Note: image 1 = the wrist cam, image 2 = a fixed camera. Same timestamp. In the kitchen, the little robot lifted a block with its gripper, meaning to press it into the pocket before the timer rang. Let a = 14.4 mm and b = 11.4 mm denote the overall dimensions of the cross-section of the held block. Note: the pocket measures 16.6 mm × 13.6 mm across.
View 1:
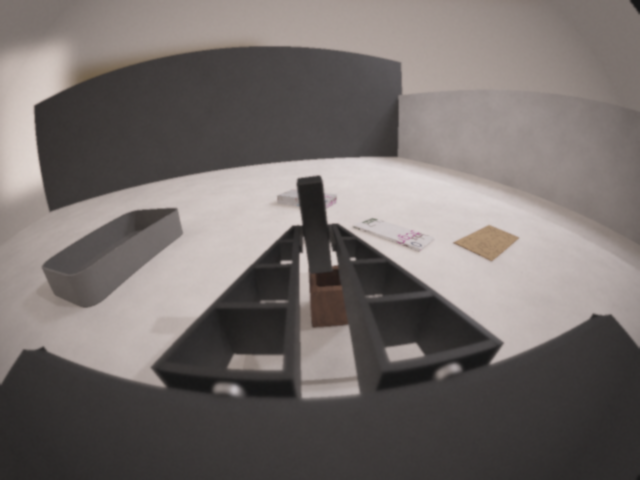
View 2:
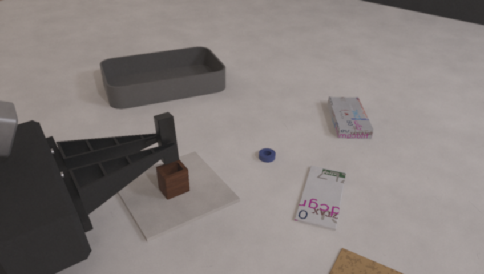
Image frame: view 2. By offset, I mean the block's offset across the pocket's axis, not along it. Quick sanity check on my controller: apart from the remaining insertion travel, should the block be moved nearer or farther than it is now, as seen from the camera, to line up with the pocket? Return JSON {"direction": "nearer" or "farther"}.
{"direction": "nearer"}
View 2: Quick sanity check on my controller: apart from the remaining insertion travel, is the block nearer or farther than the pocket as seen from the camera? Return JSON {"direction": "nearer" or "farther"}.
{"direction": "farther"}
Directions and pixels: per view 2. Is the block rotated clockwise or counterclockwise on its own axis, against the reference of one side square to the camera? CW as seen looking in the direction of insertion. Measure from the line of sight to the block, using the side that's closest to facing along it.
Counterclockwise
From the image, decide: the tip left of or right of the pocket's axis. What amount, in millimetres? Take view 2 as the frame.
Left, 1.2 mm
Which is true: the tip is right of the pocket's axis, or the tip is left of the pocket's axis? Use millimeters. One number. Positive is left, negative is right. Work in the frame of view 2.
1.2
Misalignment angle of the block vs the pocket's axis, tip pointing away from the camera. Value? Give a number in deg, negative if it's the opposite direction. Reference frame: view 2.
-4.7
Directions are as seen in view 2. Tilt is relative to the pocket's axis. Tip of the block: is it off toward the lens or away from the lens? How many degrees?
Toward the lens, 4.7°
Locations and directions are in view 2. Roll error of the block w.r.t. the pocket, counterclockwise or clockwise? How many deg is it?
Clockwise, 0.9°
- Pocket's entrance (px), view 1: [328, 277]
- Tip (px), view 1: [320, 265]
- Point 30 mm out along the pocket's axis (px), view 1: [328, 222]
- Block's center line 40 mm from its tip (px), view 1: [310, 187]
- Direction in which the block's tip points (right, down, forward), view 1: [0.12, 0.89, 0.44]
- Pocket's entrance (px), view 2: [172, 168]
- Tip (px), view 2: [169, 159]
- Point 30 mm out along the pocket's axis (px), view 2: [169, 140]
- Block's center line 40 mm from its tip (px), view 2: [164, 120]
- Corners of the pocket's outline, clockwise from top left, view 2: [160, 167], [177, 161], [183, 169], [166, 175]
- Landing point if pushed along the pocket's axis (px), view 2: [170, 165]
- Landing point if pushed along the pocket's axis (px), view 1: [320, 277]
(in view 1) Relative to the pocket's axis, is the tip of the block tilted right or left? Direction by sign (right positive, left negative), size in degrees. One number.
5.1
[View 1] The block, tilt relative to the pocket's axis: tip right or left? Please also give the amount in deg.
Right, 5.1°
